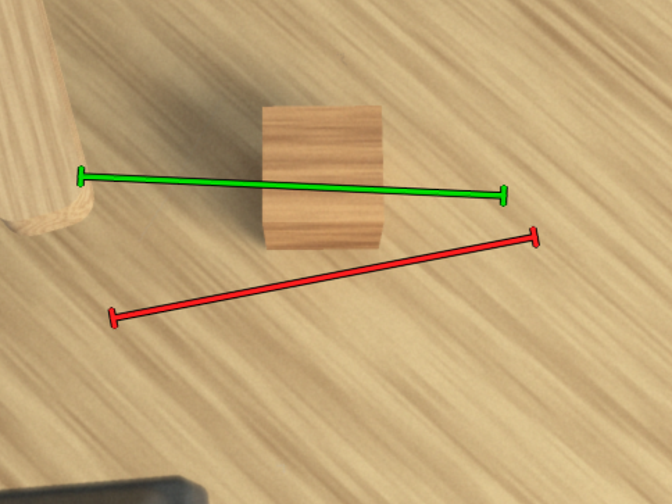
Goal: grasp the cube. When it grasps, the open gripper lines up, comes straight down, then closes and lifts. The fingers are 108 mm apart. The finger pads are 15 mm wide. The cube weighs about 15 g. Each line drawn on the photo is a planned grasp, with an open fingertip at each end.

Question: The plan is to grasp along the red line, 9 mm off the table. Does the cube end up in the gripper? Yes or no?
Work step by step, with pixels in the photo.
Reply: Open fingertips: [113, 318] and [534, 237]
Way in: clear.
The fingers overlap it by 20 mm from their tips.
They meet a corner or a slope.
That's too steep for friction to hold.
Answer: No
